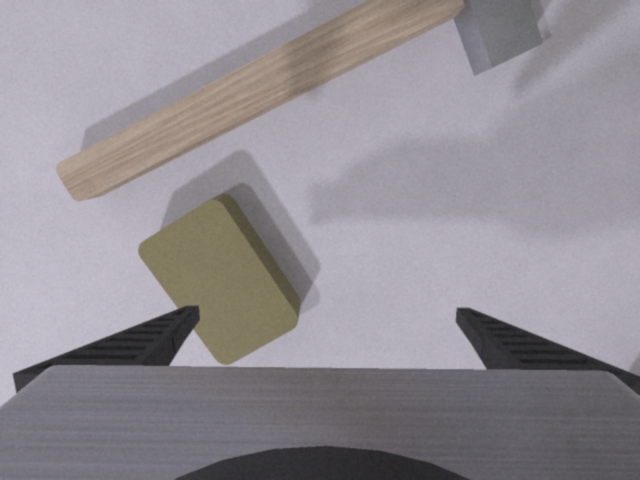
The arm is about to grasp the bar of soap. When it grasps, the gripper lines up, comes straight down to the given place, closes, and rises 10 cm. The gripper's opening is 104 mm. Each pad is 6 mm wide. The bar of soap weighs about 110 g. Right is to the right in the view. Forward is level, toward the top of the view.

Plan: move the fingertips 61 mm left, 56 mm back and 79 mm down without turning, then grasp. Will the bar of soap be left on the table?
Yes.

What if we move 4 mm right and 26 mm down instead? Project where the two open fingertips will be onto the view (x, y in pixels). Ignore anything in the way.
[225, 290] and [447, 291]

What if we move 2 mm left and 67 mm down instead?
[232, 264] and [416, 265]

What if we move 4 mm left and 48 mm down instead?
[221, 274] and [420, 276]

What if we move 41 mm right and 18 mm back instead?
[301, 353] and [553, 356]

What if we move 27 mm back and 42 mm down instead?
[227, 327] and [427, 329]

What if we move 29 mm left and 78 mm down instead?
[192, 258] and [366, 259]

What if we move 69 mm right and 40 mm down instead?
[361, 281] and [571, 282]

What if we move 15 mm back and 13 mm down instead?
[210, 332] and [444, 334]
